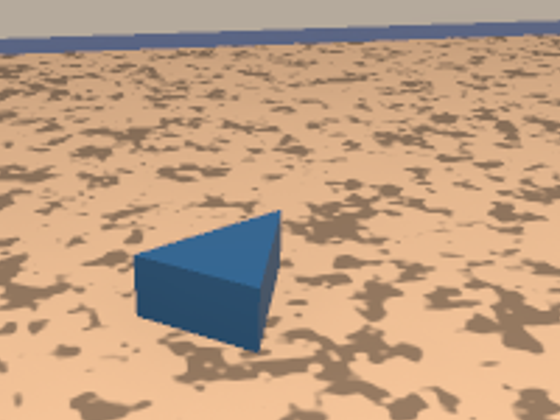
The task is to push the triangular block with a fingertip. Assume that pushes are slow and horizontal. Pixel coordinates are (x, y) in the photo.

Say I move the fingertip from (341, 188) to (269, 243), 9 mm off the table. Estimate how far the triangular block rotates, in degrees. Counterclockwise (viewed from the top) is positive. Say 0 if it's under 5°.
0
